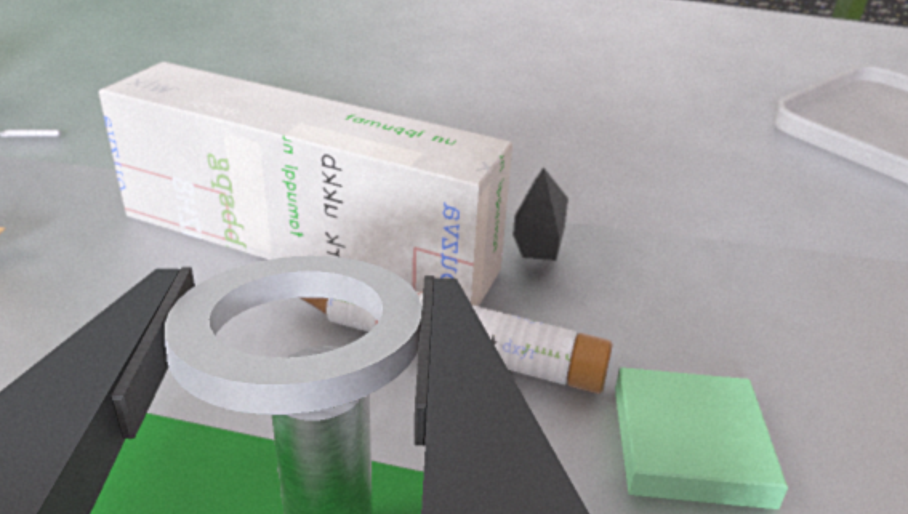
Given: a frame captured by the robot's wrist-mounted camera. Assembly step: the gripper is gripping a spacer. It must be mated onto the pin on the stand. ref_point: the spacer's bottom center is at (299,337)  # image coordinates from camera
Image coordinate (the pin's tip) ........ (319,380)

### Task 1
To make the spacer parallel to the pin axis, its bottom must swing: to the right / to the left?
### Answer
right

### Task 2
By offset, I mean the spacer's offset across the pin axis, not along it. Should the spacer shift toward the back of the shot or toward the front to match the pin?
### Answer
Toward the back

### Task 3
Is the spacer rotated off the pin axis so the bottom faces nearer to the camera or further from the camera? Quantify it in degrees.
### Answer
nearer, 11 deg

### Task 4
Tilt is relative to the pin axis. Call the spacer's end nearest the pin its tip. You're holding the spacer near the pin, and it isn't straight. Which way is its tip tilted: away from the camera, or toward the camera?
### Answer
toward
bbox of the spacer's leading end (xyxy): [168, 280, 420, 415]
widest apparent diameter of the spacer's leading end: 254 px
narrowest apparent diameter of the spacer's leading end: 133 px
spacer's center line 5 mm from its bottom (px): (298,311)
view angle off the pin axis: 44 deg
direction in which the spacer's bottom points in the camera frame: [-0.05, 0.94, 0.33]
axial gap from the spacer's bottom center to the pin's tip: 15.2 mm
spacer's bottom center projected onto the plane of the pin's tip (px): (305,400)
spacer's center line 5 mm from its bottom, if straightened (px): (297,314)
